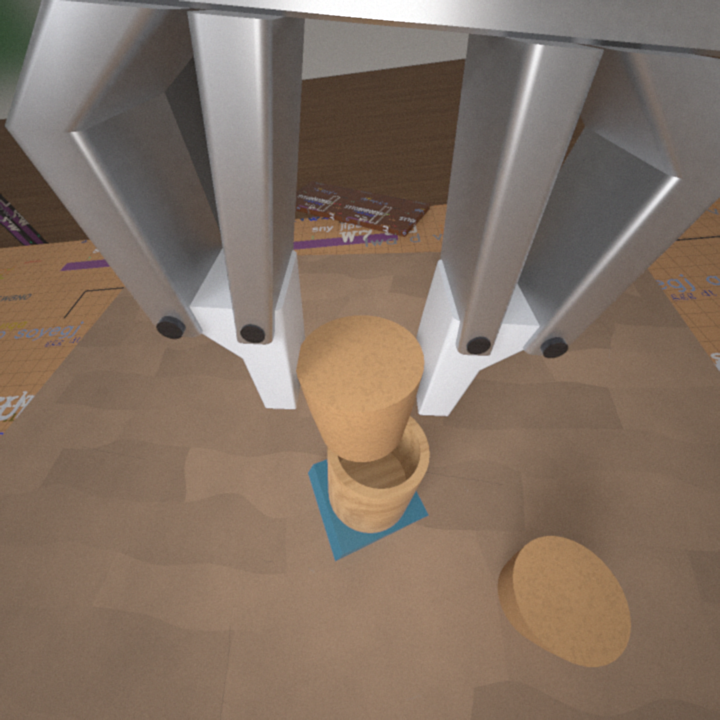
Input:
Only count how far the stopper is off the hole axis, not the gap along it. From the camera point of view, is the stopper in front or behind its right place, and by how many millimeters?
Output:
In front, 2 mm
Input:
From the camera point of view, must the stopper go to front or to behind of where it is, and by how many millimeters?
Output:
To behind, 2 mm
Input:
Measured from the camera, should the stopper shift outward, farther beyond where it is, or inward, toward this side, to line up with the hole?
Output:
Outward
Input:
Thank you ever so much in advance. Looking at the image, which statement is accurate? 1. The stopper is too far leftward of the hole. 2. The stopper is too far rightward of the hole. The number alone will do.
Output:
1
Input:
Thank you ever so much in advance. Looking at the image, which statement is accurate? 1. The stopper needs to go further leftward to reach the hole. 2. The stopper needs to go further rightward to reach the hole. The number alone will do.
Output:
2
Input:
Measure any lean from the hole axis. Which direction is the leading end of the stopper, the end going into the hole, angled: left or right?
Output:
right
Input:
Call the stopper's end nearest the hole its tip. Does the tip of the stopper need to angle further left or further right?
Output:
Further left
